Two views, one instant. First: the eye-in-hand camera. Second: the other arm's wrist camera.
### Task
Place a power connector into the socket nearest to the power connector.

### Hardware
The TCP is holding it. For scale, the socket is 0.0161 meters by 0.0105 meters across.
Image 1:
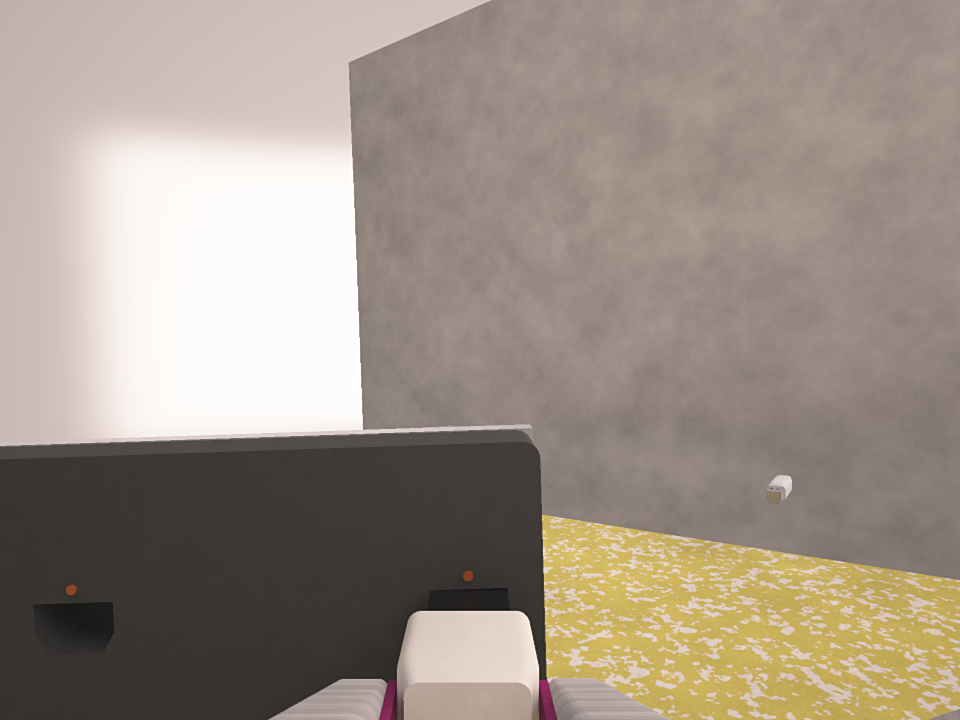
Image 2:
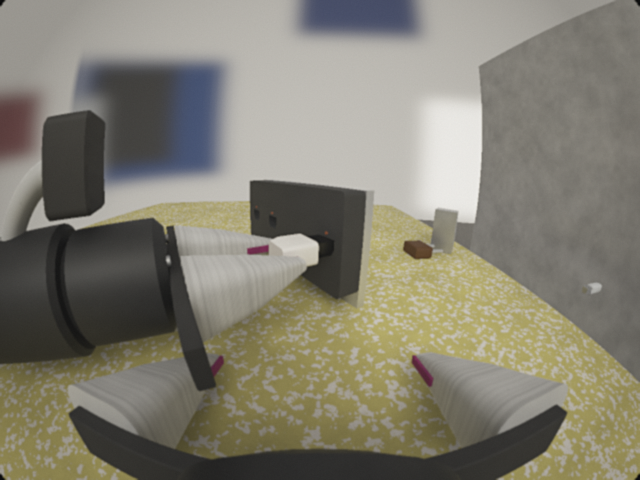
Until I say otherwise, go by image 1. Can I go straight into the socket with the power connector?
Yes. It's lined up and straight, so push it straight in.
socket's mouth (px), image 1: (469, 614)
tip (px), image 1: (468, 614)
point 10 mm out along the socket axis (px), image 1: (469, 638)
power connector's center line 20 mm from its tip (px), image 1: (468, 667)
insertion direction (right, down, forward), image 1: [-0.01, -0.03, 1.00]
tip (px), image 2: (325, 245)
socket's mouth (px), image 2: (325, 245)
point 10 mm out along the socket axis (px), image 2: (312, 248)
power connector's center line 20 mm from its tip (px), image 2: (297, 250)
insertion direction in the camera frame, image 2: [0.82, -0.14, 0.56]
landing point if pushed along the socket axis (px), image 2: (325, 245)
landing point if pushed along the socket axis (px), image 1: (468, 613)
